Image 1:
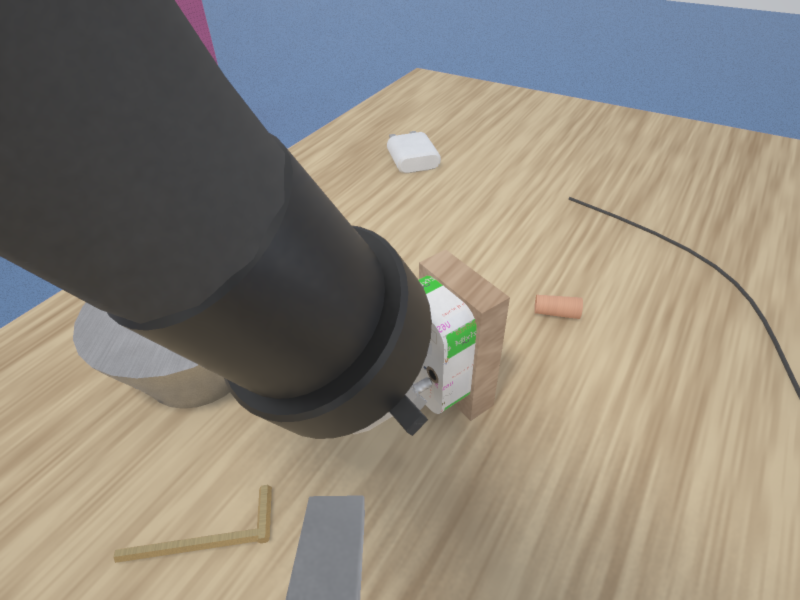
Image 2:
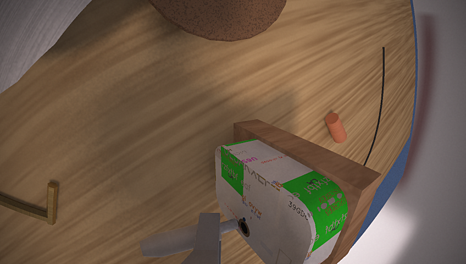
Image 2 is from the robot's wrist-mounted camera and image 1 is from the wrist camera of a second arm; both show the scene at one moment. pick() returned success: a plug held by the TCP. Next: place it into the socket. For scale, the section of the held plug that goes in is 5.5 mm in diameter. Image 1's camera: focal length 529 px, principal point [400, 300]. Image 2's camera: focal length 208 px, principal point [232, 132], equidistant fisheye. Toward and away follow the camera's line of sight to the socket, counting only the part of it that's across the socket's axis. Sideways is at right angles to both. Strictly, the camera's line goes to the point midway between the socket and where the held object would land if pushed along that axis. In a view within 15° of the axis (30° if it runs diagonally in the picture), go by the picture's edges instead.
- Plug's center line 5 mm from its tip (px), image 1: [422, 385]
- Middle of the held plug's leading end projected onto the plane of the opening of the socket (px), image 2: [239, 222]
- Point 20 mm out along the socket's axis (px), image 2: [205, 242]
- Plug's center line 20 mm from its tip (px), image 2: [198, 235]
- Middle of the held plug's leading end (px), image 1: [430, 381]
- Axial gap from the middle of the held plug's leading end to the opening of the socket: 0.0013 m
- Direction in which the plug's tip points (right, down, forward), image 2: [0.88, -0.12, 0.45]
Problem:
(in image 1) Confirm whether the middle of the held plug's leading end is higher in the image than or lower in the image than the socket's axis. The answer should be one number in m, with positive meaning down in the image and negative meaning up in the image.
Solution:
+0.0020
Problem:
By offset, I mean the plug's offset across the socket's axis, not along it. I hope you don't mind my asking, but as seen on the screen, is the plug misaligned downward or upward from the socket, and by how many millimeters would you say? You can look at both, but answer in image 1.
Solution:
Downward, 2.0 mm
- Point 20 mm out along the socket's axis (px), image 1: [400, 394]
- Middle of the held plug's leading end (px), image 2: [237, 223]
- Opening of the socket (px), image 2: [244, 227]
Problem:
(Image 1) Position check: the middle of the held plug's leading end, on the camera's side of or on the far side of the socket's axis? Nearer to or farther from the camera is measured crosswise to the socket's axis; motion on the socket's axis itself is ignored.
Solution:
Far side
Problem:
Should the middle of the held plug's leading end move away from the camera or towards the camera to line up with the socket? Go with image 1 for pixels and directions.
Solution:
Towards
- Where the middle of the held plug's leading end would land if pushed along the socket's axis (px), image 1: [432, 379]
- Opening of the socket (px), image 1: [432, 374]
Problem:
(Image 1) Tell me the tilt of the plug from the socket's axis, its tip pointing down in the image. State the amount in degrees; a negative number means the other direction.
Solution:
+0.8
